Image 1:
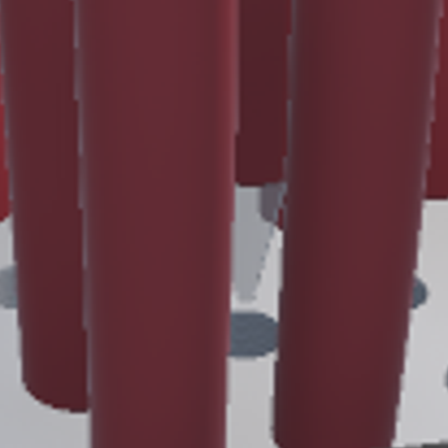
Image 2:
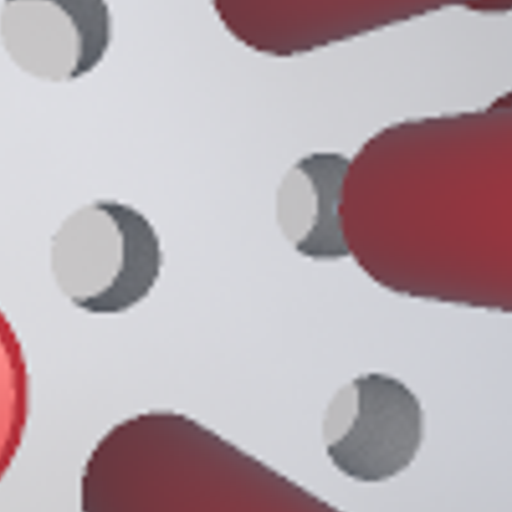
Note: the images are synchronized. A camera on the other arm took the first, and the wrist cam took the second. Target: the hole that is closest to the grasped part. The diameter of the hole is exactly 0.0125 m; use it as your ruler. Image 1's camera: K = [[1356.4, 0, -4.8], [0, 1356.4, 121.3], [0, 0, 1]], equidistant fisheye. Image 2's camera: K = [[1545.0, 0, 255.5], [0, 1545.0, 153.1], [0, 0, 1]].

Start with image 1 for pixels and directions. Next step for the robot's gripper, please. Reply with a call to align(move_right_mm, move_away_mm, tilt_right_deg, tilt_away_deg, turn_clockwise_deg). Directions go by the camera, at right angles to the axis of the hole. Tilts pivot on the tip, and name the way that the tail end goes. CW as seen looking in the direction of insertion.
align(-0.1, -0.1, 0, 0, 0)
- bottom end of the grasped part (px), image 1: [245, 298]
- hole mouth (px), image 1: [243, 333]
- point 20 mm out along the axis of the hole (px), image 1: [248, 221]
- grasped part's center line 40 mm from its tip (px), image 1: [252, 53]
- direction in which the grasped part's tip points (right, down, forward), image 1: [0.07, 0.89, 0.46]
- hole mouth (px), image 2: [326, 206]
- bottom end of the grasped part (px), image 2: [343, 207]
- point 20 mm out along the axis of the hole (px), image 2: [384, 206]
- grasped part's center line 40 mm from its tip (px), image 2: [486, 208]
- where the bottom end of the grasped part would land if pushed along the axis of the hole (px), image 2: [325, 206]
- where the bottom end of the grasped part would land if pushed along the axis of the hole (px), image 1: [244, 333]
